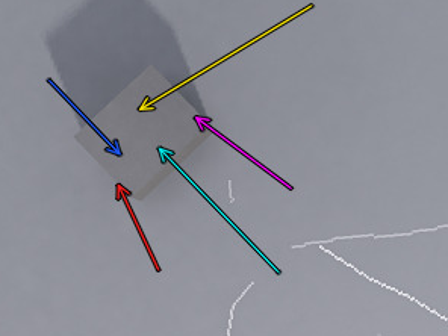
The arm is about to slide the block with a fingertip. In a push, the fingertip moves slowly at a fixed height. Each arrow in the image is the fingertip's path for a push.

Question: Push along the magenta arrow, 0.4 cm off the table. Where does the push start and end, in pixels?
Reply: From (291, 188) to (196, 117)

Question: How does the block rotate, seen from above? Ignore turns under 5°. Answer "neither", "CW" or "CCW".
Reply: CCW
